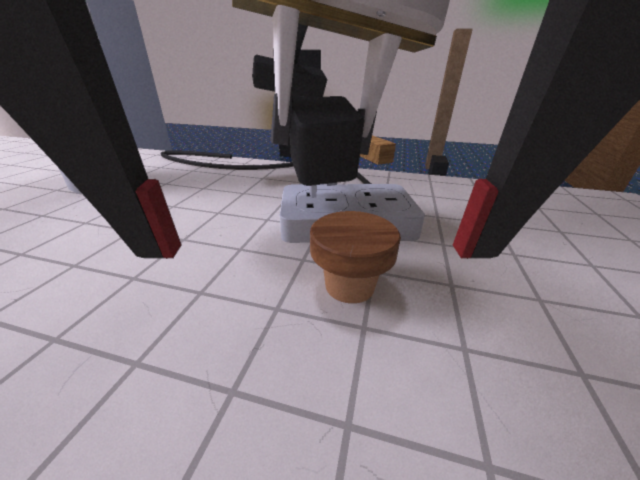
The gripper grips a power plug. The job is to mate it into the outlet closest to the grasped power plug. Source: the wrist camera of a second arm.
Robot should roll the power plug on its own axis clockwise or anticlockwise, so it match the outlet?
clockwise

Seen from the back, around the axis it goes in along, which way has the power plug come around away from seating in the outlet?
Counterclockwise

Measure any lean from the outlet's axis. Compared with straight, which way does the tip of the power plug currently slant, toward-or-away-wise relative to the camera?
Away from the camera
